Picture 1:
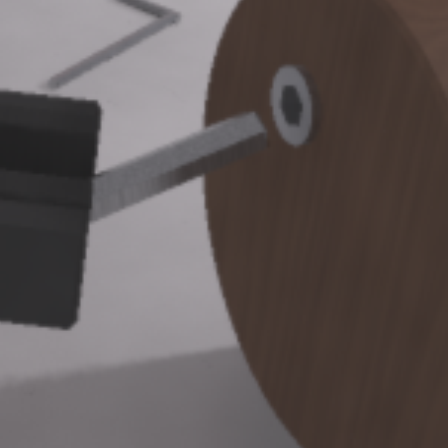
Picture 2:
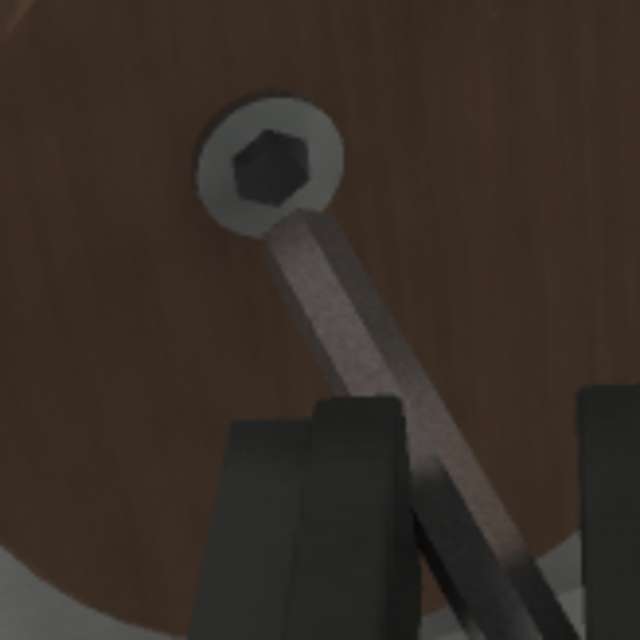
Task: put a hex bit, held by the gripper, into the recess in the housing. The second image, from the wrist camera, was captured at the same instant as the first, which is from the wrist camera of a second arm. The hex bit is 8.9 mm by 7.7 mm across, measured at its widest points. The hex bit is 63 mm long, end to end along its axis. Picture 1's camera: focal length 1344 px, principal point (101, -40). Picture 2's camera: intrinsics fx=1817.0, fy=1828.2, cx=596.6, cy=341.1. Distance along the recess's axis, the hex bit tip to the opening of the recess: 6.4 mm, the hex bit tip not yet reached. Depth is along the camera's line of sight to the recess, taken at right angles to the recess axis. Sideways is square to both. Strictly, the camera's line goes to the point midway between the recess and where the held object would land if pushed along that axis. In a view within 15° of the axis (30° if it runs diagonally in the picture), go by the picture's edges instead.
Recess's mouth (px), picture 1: (291, 105)
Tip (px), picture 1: (259, 128)
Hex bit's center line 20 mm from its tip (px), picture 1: (171, 165)
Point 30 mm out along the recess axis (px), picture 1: (156, 121)
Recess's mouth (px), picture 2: (272, 168)
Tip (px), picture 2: (295, 234)
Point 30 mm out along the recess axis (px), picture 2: (373, 304)
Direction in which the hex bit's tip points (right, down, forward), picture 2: [-0.47, -0.70, 0.53]
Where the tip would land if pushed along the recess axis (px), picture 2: (276, 207)
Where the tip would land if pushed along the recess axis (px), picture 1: (287, 125)
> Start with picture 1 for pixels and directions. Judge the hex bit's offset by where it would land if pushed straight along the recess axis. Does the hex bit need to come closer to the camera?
Yes.
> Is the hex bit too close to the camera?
No.
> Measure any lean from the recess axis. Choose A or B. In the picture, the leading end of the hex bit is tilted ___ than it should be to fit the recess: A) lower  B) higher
B
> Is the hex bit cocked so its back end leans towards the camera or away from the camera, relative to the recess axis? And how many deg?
8° away
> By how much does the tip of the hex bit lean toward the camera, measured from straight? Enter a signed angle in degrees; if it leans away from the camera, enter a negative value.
8°
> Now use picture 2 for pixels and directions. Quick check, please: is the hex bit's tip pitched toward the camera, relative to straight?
Yes
